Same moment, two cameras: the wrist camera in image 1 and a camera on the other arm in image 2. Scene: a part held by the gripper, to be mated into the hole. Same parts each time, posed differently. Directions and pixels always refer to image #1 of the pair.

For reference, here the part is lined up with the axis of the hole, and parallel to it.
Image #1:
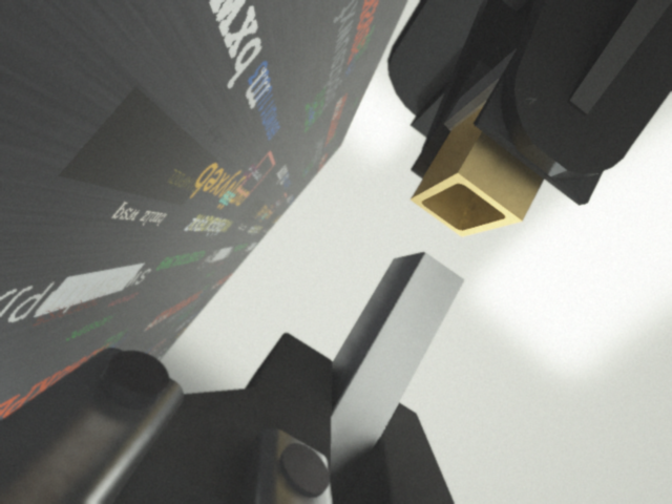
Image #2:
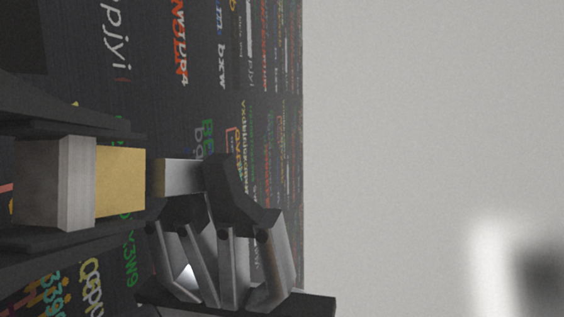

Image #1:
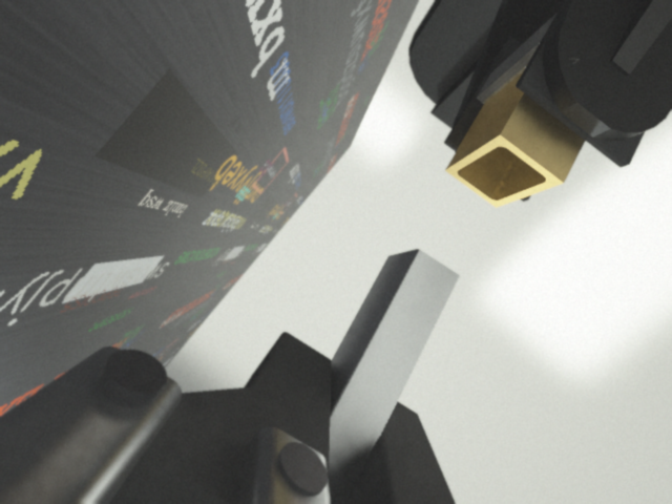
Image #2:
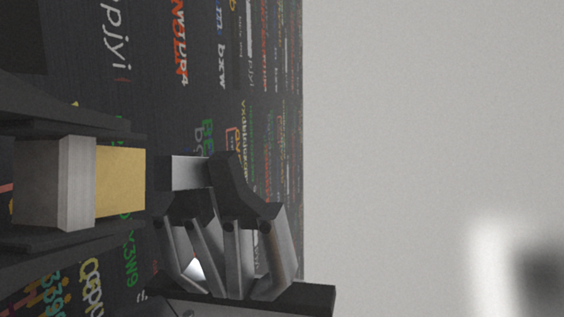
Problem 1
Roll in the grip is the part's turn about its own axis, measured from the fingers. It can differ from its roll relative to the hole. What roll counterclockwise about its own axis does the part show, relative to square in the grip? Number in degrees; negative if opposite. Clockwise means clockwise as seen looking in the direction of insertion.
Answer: 0

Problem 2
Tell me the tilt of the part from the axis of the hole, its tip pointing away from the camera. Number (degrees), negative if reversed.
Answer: -1

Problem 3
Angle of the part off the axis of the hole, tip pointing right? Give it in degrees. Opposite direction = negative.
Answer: -2
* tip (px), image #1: (421, 265)
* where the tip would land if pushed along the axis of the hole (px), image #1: (477, 166)
